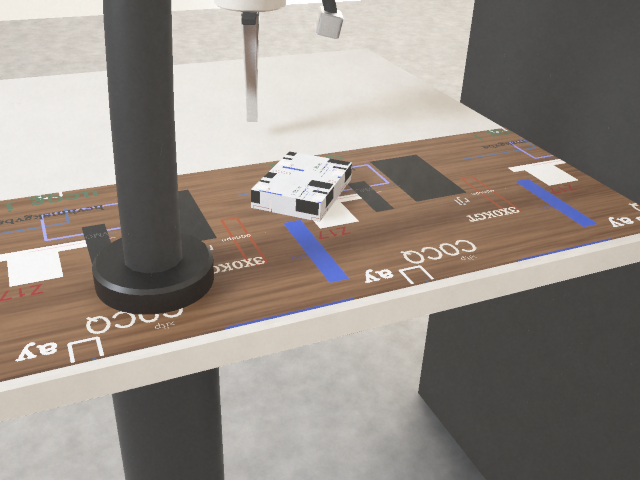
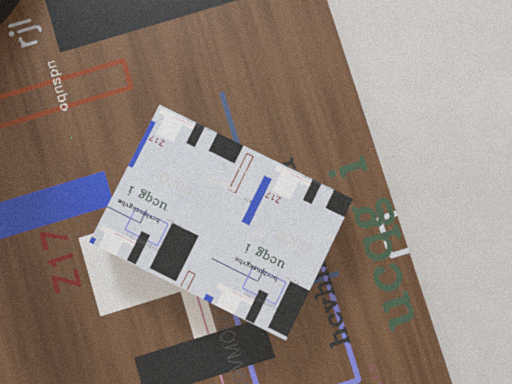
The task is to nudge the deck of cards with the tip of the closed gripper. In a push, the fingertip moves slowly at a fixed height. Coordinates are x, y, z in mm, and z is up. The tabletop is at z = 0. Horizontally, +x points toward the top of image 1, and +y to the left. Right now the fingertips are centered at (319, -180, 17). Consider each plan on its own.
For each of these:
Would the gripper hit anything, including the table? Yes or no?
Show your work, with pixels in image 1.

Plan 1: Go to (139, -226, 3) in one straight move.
Path of the gripper's tip: (252, 119) to (285, 204)
Height above the table: 17 mm to 3 mm
After 119 mm, a finger hits the deck of cards at (277, 163).
Answer: Yes

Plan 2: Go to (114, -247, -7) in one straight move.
Path of the gripper's tip: (252, 119) to (307, 228)
Height above the table: 17 mm to -7 mm
After 109 mm, a finger hits the deck of cards at (282, 158).
Answer: Yes
